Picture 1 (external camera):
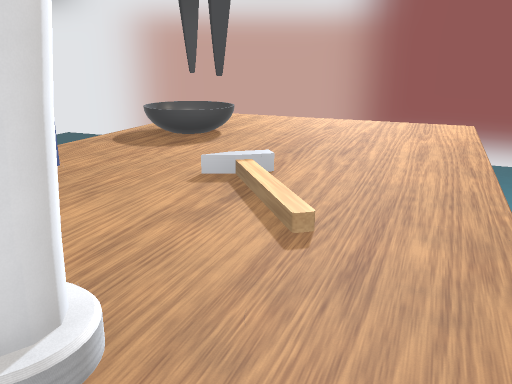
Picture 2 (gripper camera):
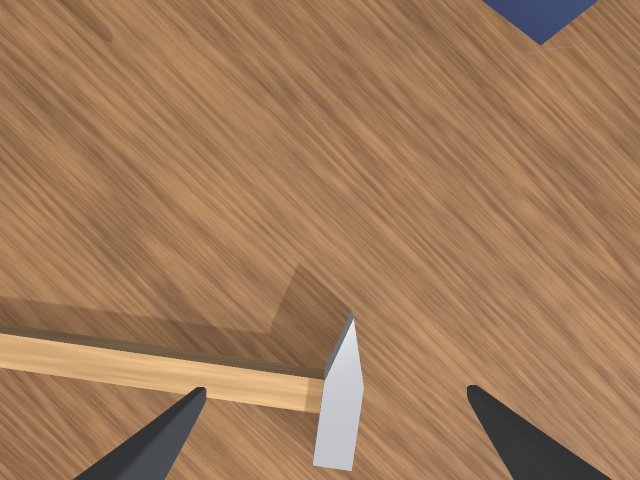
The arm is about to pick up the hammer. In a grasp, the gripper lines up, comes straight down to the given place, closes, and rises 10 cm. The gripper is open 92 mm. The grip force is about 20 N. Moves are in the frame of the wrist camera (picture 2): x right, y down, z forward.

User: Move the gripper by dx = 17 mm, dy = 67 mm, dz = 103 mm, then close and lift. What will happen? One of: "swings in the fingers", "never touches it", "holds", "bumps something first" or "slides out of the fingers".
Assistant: holds

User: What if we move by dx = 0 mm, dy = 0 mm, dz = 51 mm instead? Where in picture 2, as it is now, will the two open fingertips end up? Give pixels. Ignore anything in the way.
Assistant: (233, 356) and (431, 354)

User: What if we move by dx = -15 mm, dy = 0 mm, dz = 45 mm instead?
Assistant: (199, 360) and (402, 358)

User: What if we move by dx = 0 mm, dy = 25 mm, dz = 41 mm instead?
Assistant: (229, 418) and (436, 417)
